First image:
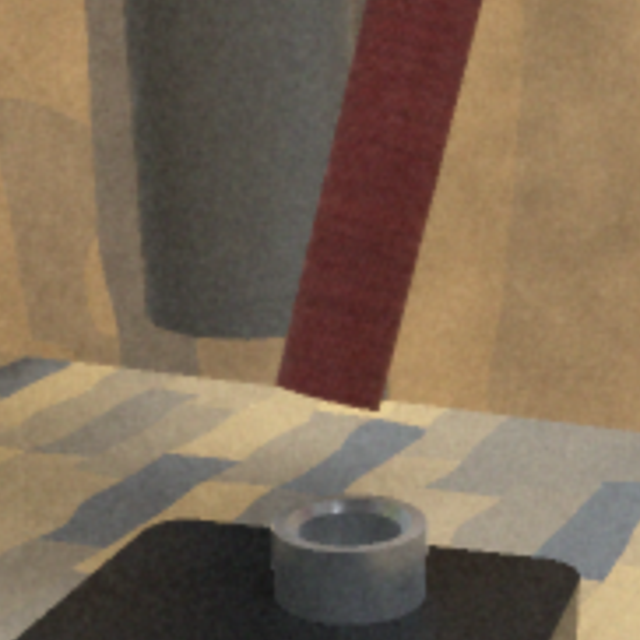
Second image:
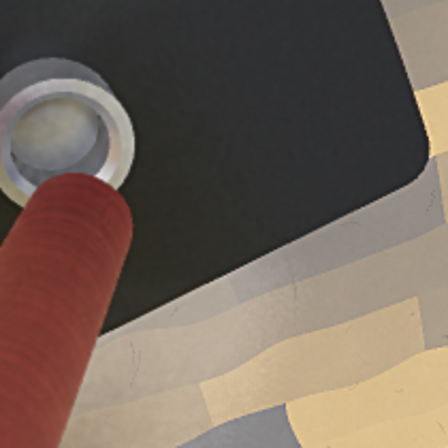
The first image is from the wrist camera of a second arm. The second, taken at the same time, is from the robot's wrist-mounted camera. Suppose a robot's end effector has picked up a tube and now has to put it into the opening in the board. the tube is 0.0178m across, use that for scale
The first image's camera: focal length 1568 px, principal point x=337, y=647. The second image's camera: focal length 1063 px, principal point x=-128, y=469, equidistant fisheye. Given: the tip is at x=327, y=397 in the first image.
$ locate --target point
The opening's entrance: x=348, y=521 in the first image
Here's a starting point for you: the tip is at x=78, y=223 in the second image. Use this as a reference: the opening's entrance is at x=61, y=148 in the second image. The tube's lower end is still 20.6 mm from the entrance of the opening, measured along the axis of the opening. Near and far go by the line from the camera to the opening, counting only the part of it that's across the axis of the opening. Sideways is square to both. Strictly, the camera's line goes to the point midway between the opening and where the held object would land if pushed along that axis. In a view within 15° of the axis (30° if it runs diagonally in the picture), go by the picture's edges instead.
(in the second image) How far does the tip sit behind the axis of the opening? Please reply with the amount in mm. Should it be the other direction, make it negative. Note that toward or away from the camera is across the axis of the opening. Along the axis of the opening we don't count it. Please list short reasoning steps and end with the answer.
The second image: tip at x=78, y=223, opening at x=61, y=148
The first image: tip at x=327, y=397, opening at x=348, y=521
Let g be the gap along the axis, d the offset away from the second image's camera, and s the offset to the right in the second image
s ≈ -2.4 mm
In the second image it looks 12.2 mm out along the axis: 0.39 g + 0.92 d + 0.02 s = 12.2
In the first image it looks 20.6 mm out along the axis: 0.93 g + 0.16 d - 0.34 s = 20.6
Solving: g = 20.5 mm, d = 4.6 mm
Final answer: 4.6
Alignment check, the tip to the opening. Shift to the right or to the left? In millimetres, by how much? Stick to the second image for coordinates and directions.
Right, 2.4 mm
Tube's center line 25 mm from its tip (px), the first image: x=364, y=246
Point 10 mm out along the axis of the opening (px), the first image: x=347, y=465
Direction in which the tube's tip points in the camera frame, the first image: [-0.24, 0.94, 0.22]
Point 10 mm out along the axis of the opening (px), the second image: x=71, y=169
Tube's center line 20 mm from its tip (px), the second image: x=53, y=277
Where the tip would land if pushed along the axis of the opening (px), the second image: x=58, y=175
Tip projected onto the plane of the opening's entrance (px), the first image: x=330, y=513
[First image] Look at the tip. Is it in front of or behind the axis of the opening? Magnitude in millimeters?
Behind, 4.1 mm
